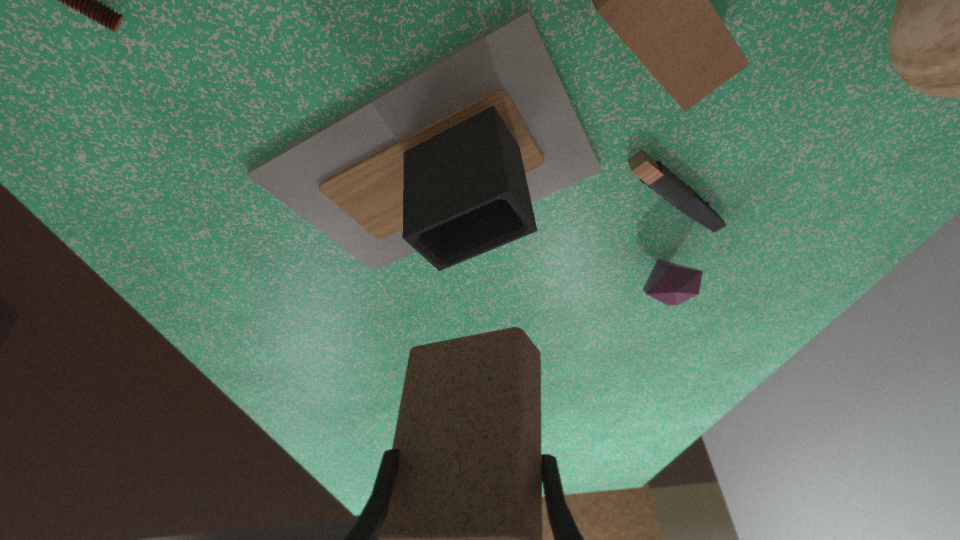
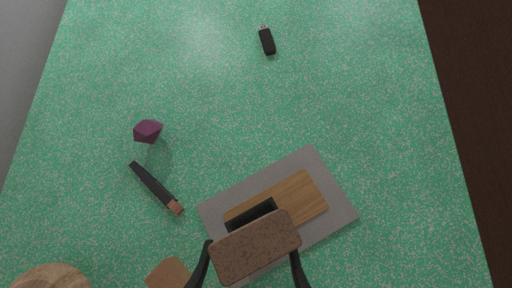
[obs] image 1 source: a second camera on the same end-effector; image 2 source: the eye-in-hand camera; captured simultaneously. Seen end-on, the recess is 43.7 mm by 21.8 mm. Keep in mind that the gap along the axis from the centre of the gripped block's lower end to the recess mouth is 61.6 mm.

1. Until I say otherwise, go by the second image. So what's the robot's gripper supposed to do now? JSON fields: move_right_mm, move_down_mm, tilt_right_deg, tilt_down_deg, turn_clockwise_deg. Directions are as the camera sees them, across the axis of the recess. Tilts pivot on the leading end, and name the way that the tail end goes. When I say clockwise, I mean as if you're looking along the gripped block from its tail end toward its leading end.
{"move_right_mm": -3.2, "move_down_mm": -11.9, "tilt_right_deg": -9, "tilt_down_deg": -2, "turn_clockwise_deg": -2}
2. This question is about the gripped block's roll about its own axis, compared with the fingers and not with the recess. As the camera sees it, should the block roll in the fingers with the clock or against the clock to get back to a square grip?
with the clock
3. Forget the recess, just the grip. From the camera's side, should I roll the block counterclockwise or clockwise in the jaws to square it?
clockwise
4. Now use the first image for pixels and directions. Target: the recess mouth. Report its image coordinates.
(470, 234)
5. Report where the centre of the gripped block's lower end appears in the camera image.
(474, 350)
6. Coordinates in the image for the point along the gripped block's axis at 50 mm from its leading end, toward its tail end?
(460, 513)
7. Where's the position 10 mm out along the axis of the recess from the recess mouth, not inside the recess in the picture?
(472, 252)
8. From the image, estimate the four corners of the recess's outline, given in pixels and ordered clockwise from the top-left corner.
(414, 239), (504, 199), (526, 229), (441, 264)
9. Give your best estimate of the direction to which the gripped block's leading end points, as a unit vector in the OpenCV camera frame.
[0.07, -0.78, 0.63]
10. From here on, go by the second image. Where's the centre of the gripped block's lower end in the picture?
(250, 239)
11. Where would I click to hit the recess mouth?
(255, 224)
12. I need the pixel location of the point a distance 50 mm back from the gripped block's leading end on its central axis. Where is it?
(254, 244)
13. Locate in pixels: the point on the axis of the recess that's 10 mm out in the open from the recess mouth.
(254, 223)
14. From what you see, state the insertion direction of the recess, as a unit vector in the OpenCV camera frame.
[0.09, 0.34, 0.94]
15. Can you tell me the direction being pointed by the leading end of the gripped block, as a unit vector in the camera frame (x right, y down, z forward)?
[-0.07, 0.31, 0.95]
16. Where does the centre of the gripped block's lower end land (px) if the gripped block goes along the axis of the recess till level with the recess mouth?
(258, 237)
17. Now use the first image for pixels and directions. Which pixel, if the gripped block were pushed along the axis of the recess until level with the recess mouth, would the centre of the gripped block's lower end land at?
(462, 216)
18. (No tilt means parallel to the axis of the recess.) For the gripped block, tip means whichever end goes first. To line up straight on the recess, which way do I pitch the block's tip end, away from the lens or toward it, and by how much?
Toward the lens, 2.0°
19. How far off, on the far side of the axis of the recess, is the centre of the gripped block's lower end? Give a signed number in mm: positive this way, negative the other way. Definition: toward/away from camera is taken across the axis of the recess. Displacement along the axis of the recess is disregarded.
-12
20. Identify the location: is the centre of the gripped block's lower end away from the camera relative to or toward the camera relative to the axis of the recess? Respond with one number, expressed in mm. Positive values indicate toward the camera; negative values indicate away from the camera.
12
